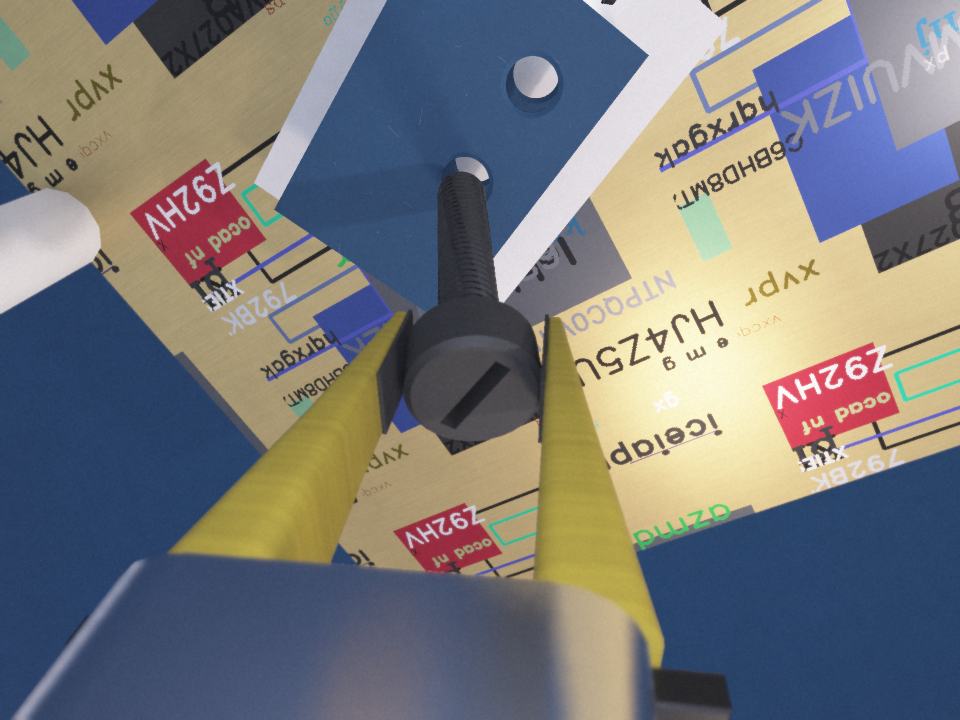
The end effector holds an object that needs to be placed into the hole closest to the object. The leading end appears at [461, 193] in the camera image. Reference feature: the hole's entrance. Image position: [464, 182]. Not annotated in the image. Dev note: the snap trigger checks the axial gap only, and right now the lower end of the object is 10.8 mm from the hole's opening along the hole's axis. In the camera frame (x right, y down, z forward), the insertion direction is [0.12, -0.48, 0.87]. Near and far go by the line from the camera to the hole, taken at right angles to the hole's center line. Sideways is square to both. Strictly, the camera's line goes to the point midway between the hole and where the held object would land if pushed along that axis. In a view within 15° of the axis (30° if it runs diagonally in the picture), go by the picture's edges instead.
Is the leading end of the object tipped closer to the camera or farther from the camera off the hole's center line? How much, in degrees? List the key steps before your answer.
Leading end at [461, 193]
50 mm back along its center line: [465, 255]
If it were straight, that would be at [441, 231]
The difference has a component of 10.1 px farther from the camera
At about 2.69 px/mm, that's 10.1 / 2.69 = 3.8 mm
Its back end leans asin(3.8 / 50) = 4° that way, so its leading end points closer to the camera
Final answer: 4° closer
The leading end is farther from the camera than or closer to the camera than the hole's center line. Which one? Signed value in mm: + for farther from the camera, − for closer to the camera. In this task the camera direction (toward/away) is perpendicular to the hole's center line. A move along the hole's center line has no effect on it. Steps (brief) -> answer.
Leading end at [461, 193], hole at [464, 182]
Gap along the axis ≈ 10.8 mm
Pushed straight in, it lands at [464, 186]
Its miss has a component of 3.5 px farther from the camera
Scale that way ≈ 2.31 px/mm
Offset = 3.5 / 2.31 = 1.5 mm
Final answer: 1.5
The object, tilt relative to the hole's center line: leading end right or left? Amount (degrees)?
13° left
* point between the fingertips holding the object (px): [478, 339]
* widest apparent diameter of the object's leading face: 44 px
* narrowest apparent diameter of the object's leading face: 41 px
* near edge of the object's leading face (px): [471, 174]
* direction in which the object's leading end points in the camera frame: [-0.05, -0.63, 0.77]
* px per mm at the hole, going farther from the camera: 2.3
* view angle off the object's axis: 25°
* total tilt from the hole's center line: 14°
